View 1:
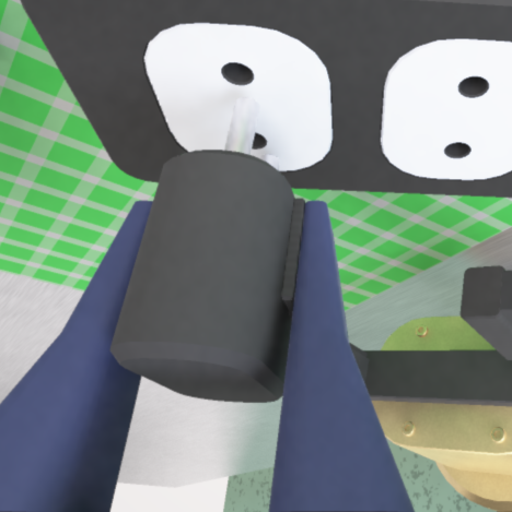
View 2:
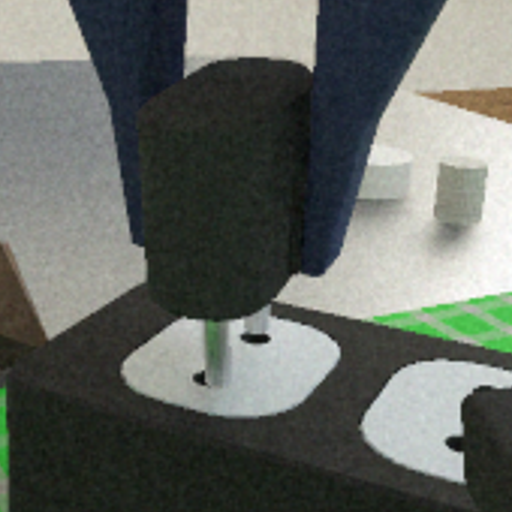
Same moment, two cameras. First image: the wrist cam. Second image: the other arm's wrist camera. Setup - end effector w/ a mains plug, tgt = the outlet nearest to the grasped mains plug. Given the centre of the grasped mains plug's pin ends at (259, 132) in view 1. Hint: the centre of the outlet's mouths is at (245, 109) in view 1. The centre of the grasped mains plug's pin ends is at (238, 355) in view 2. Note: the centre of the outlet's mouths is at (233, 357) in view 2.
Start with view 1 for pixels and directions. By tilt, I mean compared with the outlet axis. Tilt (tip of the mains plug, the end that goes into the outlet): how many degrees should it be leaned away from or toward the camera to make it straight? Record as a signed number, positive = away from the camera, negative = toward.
6°
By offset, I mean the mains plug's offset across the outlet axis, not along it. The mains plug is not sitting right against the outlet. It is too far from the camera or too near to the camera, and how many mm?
Too far from the camera, by 2.9 mm.
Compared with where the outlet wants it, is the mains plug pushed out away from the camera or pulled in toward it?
Pushed out
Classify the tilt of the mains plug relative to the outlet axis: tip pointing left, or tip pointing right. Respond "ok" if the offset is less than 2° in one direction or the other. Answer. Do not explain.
ok
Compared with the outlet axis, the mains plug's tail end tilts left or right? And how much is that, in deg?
1° left
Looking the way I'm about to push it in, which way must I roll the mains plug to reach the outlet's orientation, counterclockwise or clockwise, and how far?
Clockwise, 4°.
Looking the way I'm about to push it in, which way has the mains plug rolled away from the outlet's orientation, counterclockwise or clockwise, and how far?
Counterclockwise, 4°.
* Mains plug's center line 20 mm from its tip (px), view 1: (241, 225)
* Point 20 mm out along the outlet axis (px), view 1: (227, 196)
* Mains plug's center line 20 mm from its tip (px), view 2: (235, 247)
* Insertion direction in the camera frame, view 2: [-0.04, 0.96, 0.27]
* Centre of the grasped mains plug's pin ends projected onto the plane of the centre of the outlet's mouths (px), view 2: (237, 368)
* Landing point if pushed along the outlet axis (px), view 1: (261, 123)
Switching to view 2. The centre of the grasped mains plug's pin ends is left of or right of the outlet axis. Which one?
Right
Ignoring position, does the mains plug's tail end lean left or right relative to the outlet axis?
Left
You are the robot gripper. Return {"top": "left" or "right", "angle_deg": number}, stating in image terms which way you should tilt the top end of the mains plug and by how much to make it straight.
{"top": "right", "angle_deg": 4}
